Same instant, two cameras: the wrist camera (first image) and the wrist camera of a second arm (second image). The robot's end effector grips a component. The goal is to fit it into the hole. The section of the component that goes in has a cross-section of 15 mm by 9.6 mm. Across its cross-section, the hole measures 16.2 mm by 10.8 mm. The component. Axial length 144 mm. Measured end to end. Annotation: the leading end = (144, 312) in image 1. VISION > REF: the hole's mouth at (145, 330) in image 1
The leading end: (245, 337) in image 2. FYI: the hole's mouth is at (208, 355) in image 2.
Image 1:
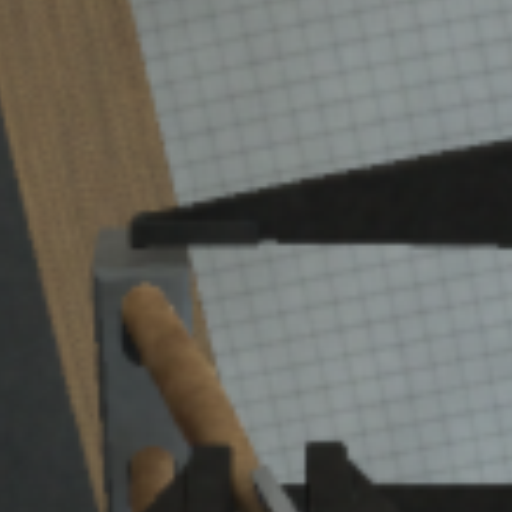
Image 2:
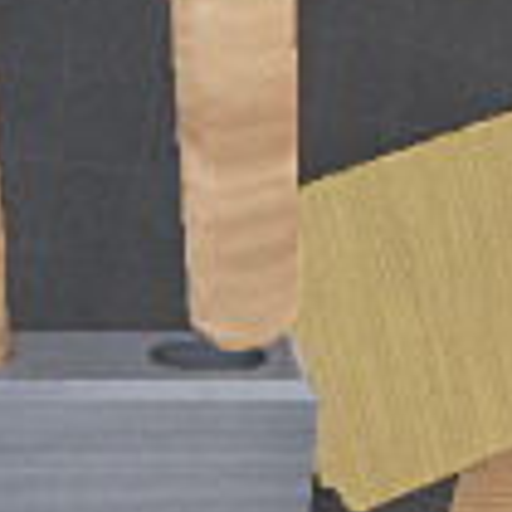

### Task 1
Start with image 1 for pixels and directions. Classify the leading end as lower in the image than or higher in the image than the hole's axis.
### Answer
Higher
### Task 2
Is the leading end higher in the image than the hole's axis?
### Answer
Yes
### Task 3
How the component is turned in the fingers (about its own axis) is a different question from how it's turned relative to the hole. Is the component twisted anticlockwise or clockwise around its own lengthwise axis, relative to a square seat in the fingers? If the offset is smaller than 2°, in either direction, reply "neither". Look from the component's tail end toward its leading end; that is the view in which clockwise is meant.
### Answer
Anticlockwise
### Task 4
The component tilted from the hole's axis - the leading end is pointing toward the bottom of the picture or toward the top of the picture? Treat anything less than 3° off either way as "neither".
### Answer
Up
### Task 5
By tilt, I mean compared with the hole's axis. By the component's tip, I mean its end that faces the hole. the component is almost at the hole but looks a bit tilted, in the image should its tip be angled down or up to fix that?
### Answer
its tip should be angled down.
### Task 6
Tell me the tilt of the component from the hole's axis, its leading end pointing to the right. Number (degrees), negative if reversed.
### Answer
-10.6
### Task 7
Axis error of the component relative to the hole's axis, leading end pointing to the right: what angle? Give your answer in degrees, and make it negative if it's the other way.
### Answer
-10.6
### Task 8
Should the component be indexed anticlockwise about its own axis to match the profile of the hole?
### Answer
No
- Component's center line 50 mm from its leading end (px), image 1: (197, 403)
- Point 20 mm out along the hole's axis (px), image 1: (145, 357)
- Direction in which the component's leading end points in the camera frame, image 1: [-0.27, -0.43, 0.86]
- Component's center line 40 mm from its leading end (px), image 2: (235, 56)
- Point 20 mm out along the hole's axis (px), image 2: (213, 212)
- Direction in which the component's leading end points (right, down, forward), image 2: [0.10, 0.77, 0.63]
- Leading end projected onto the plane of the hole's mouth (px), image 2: (244, 355)
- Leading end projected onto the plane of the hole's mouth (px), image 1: (144, 308)
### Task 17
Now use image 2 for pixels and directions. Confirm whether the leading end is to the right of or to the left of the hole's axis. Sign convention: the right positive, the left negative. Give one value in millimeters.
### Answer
4.8
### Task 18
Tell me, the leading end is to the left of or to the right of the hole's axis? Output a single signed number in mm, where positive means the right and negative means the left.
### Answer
4.8
